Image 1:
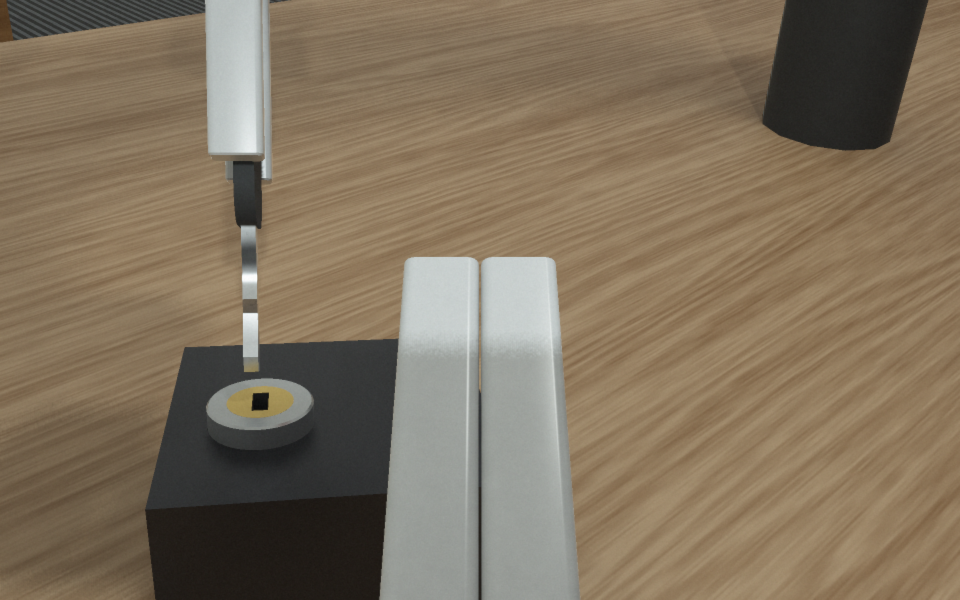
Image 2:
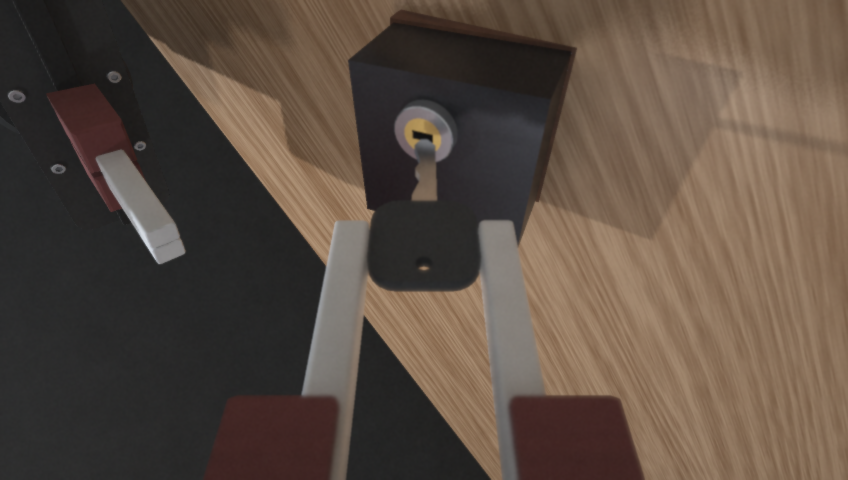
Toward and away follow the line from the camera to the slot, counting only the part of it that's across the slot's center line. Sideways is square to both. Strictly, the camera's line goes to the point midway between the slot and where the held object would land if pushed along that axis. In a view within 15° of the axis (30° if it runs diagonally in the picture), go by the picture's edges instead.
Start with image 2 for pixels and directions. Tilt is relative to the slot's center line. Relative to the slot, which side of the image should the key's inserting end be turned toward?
Right

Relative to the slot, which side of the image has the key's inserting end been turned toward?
Left

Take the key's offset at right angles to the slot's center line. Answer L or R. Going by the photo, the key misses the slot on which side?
R

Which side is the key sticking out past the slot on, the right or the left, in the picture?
right

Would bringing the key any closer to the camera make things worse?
Yes

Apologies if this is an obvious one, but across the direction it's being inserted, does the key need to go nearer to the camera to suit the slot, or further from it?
further

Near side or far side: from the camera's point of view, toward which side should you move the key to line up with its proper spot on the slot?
Far side
